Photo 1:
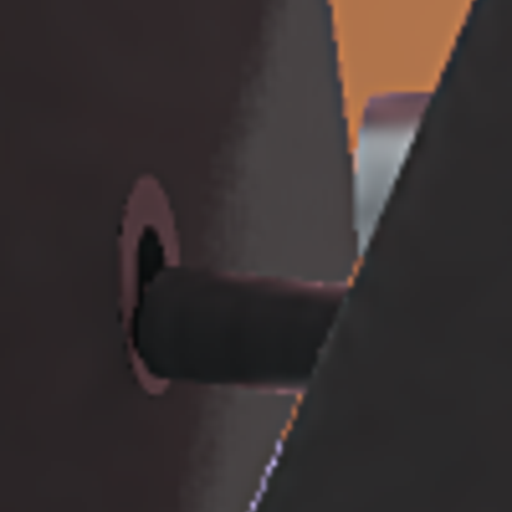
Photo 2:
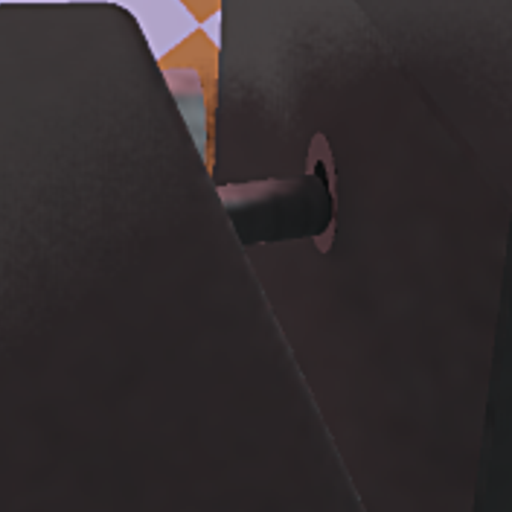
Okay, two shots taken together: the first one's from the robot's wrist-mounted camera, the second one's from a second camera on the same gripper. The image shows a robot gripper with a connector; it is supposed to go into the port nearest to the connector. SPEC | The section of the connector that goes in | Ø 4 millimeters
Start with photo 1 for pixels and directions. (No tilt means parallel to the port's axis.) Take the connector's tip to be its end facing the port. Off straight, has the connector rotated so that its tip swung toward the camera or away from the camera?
Away from the camera
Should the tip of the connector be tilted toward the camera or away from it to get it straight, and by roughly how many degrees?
Toward the camera, 14°
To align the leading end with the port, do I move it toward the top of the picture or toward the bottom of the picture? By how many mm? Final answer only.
Up, 1.2 mm
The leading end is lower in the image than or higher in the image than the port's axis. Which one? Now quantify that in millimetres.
Lower, 1.2 mm
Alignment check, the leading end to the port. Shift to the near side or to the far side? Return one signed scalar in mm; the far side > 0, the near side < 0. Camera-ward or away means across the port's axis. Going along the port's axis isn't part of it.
1.9
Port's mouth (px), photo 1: [150, 285]
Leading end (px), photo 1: [151, 320]
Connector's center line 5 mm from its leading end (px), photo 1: [282, 335]
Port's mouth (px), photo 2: [321, 192]
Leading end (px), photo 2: [322, 203]
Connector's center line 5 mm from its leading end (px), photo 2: [253, 213]
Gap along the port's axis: 0.5 mm
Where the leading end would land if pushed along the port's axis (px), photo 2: [330, 203]
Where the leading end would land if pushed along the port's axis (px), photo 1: [136, 320]
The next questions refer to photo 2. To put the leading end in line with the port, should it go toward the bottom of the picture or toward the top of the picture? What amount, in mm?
Up, 0.7 mm
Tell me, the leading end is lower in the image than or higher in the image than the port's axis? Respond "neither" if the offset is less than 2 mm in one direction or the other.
neither
